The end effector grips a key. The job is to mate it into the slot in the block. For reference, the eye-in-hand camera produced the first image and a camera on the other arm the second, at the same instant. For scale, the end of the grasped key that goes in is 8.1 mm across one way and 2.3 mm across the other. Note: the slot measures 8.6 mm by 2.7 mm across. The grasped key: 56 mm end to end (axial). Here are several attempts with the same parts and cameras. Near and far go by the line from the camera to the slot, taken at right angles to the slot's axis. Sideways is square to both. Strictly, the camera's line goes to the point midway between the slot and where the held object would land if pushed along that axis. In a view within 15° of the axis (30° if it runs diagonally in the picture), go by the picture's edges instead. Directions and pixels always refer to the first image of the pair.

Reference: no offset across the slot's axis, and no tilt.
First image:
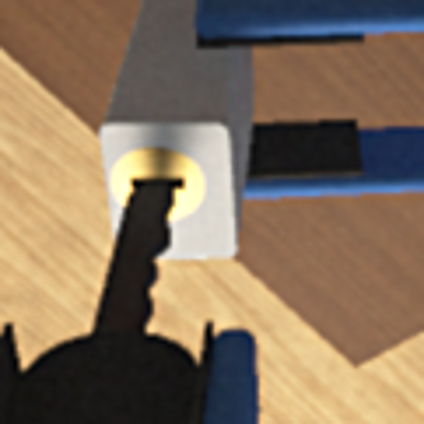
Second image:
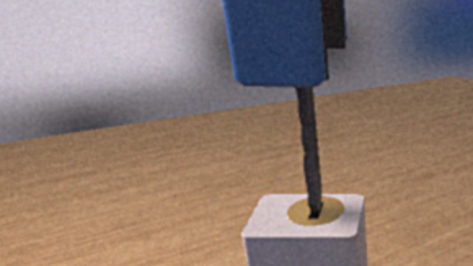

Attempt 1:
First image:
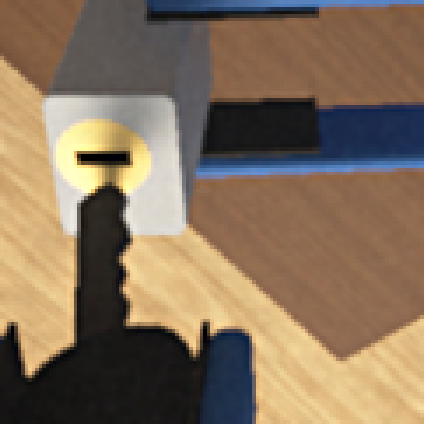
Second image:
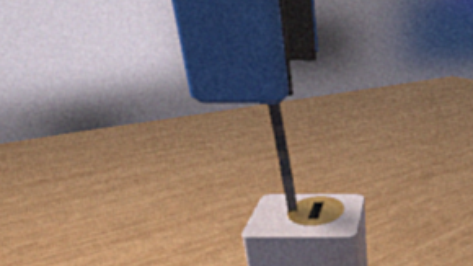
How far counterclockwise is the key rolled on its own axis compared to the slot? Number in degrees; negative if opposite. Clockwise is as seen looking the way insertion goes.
14
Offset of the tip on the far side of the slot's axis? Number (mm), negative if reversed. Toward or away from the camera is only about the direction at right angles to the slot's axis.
5.5
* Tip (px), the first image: (105, 190)
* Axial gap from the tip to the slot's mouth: 0.4 mm
